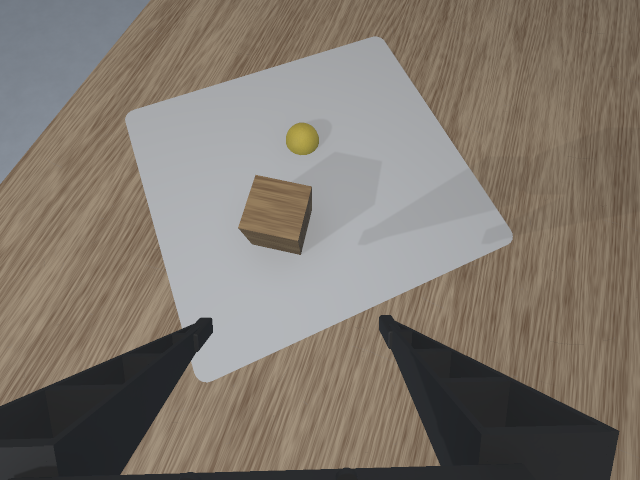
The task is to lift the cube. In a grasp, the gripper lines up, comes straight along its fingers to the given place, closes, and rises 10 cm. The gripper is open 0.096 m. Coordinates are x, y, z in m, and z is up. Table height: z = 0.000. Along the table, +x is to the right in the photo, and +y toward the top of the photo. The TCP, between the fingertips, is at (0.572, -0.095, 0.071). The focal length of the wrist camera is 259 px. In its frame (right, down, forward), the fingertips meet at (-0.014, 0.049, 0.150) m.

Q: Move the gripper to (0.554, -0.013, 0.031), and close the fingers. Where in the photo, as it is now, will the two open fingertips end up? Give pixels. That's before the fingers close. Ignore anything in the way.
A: (221, 218) and (338, 217)

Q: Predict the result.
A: It's held firmly, and lifts cleanly.

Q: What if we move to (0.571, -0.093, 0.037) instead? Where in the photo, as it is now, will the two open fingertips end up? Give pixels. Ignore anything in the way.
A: (230, 320) and (365, 318)

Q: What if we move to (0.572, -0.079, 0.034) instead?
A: (234, 300) and (365, 298)

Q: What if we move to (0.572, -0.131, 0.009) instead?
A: (237, 372) and (362, 369)
